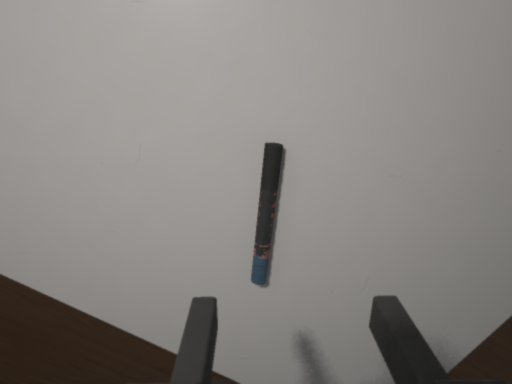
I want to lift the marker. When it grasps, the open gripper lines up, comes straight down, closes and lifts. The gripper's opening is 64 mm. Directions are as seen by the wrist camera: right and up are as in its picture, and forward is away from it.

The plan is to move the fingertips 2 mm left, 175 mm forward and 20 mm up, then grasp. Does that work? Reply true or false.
true

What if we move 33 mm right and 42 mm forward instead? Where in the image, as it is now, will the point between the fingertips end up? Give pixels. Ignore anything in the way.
(345, 283)
